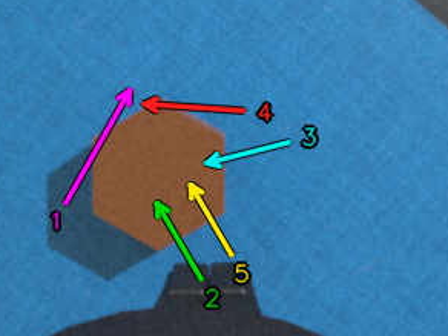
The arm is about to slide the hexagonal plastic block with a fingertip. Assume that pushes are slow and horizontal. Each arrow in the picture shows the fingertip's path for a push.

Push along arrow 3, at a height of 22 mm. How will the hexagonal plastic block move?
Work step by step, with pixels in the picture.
The push goes from [288, 142] to [206, 163].
In the picture, it goes mostly left.
The center of mass is at [161, 171].
The push's line passes through the center of mass.
Pushing left, through the center of mass, slides it with almost no turn.
Answer: It slides along with almost no turn.
